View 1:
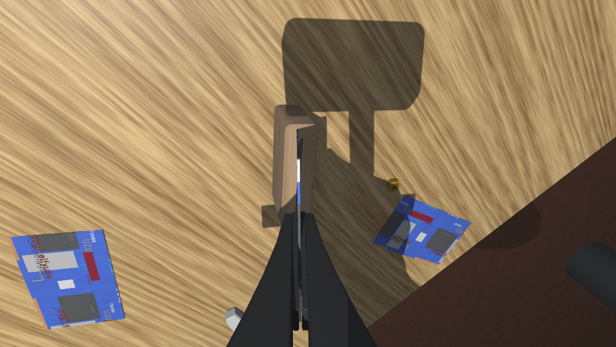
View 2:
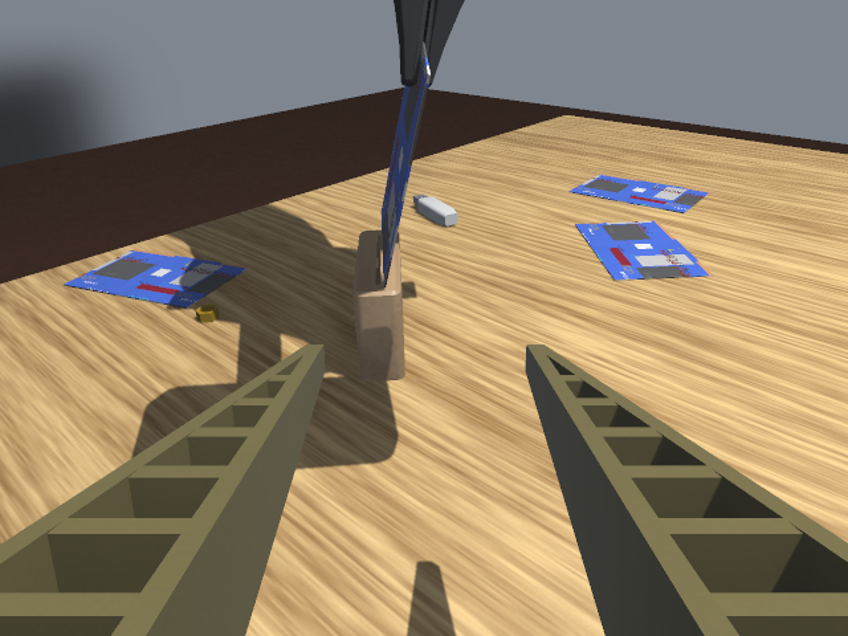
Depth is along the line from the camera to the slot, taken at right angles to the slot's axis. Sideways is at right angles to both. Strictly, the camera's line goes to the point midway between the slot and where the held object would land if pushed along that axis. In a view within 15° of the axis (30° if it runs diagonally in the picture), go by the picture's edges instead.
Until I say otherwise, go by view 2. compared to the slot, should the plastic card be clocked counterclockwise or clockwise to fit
clockwise
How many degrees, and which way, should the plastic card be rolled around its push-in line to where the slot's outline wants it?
2° clockwise.
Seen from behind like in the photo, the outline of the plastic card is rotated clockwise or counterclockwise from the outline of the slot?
counterclockwise
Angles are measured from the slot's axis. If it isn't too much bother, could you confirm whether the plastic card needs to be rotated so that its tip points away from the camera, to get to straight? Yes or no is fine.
No
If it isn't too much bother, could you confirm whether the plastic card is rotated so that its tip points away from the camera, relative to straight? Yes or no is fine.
Yes
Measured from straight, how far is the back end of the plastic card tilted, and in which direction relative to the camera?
14°, toward the camera
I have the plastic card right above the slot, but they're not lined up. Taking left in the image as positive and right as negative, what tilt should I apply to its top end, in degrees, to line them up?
12°
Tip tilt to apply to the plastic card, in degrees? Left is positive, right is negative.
-12°
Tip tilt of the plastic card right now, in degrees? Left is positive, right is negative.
+12°
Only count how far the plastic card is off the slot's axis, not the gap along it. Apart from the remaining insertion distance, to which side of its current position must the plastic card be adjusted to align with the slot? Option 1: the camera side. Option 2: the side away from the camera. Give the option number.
2
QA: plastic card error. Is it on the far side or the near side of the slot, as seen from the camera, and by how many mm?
Near side, 7.0 mm
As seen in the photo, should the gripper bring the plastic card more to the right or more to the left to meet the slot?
It should bring it more to the left.
